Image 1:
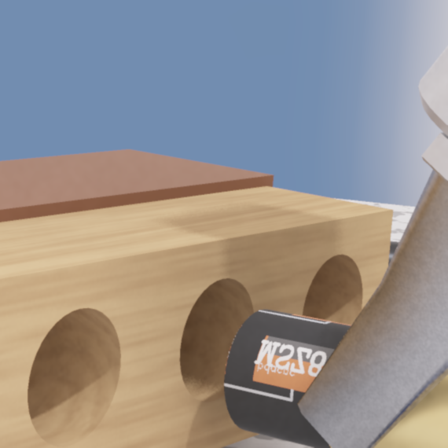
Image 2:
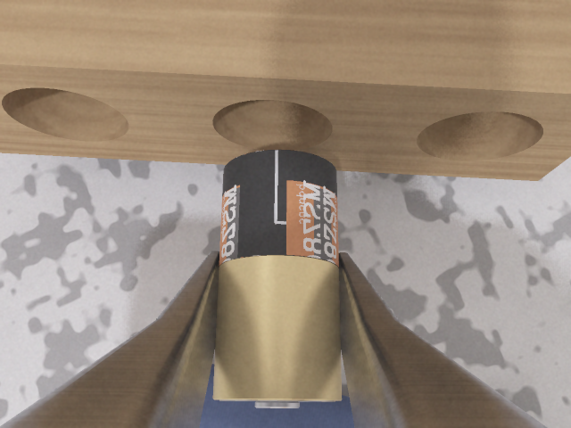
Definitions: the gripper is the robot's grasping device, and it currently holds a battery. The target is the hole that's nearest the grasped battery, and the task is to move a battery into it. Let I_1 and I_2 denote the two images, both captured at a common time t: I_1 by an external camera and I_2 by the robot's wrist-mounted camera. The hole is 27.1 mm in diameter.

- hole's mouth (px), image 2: (272, 128)
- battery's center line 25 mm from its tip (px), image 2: (278, 279)
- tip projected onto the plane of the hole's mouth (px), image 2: (282, 137)
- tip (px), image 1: (256, 369)
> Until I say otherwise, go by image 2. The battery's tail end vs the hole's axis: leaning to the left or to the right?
right
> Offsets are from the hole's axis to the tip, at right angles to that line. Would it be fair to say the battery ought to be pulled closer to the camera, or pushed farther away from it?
pulled
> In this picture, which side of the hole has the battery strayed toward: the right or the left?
It has strayed toward the right.
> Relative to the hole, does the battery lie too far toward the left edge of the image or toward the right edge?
It lies too far toward the right edge.
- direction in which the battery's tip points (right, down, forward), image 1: [-0.76, -0.09, 0.64]
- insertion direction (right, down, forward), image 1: [-0.73, -0.13, 0.67]
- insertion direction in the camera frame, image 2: [0.05, -0.96, 0.28]
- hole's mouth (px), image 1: (218, 340)
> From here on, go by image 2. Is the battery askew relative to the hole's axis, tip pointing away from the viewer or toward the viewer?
away
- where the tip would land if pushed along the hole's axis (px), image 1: (222, 359)
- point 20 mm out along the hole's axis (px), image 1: (297, 361)
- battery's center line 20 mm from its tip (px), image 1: (340, 387)
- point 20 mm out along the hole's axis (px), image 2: (267, 212)
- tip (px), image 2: (280, 172)
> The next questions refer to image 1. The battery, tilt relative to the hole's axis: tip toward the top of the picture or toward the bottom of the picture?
down
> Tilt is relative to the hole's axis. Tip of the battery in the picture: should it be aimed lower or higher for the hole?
higher
